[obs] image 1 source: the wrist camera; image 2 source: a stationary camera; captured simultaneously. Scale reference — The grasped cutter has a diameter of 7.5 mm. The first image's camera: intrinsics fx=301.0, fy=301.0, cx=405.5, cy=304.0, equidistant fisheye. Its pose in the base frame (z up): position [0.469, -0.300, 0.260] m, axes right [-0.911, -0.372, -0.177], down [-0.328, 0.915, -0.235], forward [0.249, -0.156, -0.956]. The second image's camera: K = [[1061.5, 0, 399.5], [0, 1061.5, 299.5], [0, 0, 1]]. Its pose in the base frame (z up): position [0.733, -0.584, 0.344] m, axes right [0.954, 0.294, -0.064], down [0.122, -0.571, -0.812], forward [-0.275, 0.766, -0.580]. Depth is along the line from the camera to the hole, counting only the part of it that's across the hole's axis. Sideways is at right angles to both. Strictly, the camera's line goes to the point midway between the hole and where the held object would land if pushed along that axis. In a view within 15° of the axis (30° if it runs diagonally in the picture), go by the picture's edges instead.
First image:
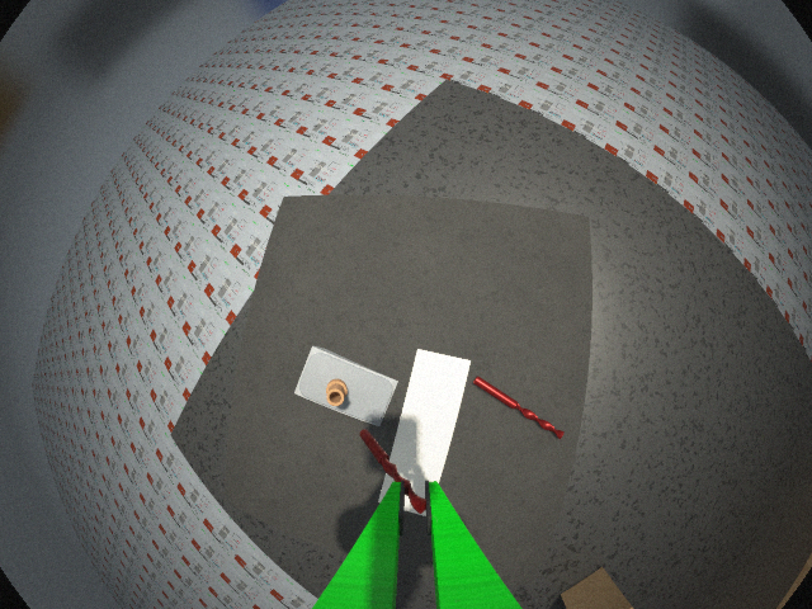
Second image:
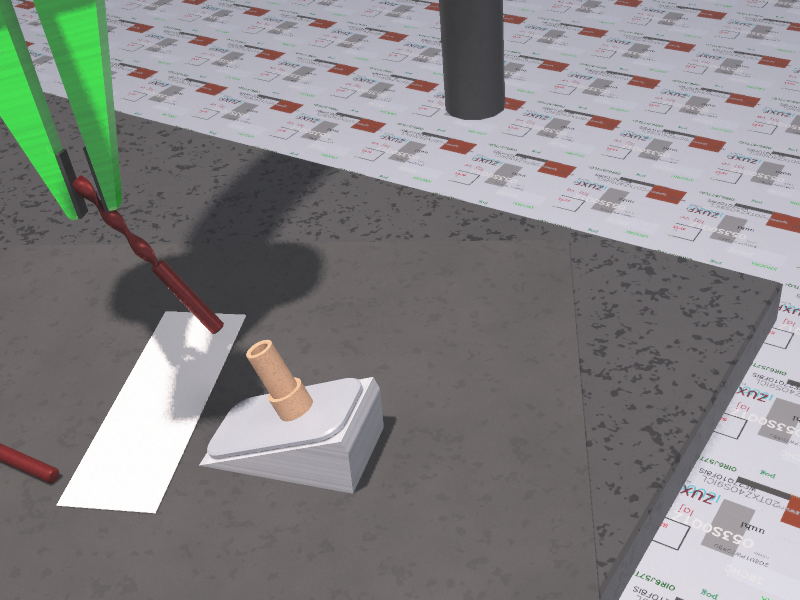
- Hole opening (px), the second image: (258, 348)
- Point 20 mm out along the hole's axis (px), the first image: (334, 404)
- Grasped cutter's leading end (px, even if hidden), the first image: (364, 433)
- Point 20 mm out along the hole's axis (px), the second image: (236, 312)
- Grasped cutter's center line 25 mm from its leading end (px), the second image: (182, 291)
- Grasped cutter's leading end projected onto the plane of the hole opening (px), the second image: (224, 338)
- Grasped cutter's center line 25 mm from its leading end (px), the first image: (375, 448)
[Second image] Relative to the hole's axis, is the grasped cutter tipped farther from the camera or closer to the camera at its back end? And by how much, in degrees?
10.0° farther
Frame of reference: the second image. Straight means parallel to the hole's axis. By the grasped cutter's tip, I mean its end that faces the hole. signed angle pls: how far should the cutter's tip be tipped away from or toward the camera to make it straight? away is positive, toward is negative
+10.0°
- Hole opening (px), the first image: (335, 397)
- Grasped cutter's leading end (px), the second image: (218, 329)
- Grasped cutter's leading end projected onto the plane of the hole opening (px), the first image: (363, 431)
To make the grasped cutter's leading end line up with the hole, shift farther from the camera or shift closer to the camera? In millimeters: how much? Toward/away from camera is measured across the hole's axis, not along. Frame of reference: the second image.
31 mm closer
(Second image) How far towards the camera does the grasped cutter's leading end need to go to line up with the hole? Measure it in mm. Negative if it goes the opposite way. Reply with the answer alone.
31
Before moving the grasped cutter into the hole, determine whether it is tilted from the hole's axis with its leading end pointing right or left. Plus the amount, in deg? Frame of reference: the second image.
10.8° right
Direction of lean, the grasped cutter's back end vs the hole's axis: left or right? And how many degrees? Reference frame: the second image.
10.8° left
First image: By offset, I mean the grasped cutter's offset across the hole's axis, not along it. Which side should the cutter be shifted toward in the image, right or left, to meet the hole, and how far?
Left, 20 mm
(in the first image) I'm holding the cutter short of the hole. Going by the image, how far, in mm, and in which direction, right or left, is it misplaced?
20 mm, right
